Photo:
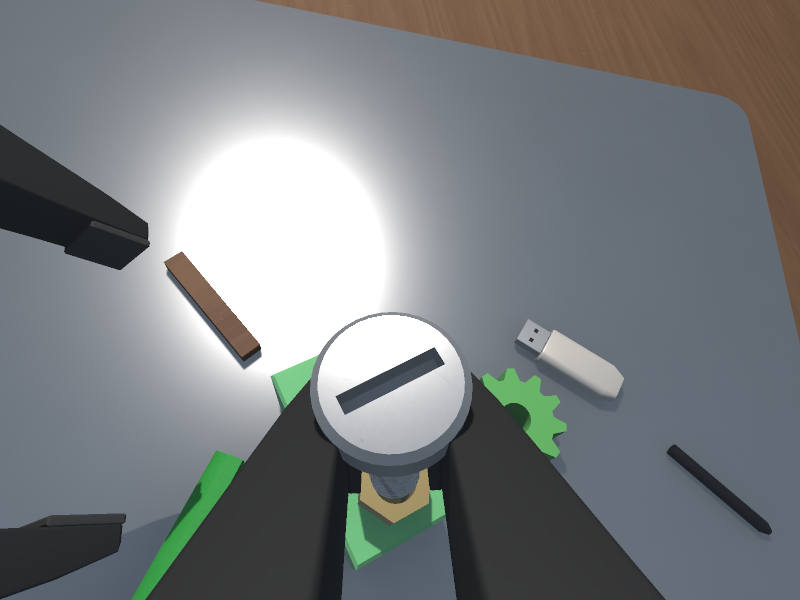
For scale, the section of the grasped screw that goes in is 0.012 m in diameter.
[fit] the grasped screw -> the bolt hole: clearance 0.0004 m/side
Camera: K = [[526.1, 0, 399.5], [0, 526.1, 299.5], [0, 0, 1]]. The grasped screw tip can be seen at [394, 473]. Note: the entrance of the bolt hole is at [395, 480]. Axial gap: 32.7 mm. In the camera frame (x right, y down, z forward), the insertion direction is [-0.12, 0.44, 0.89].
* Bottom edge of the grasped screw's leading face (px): [394, 499]
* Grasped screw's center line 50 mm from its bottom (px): [392, 404]
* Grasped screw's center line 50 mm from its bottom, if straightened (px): [431, 425]
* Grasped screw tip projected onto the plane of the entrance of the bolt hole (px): [381, 489]

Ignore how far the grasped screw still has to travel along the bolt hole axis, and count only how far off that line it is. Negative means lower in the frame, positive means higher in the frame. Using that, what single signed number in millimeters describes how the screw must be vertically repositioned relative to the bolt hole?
+3 mm

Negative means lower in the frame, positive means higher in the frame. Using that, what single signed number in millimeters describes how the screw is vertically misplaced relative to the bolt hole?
-3 mm

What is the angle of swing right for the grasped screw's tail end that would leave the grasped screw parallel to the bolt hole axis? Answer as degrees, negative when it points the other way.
7

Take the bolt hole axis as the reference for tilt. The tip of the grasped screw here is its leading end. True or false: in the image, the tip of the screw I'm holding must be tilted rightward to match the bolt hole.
False

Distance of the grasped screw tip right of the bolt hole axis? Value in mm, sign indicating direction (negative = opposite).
-4

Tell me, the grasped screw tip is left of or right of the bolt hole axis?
Left

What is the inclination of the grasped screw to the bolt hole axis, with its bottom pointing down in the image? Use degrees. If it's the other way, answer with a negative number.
4

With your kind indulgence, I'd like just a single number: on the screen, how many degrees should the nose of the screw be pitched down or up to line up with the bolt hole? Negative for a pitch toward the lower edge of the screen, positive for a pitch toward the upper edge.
+4°
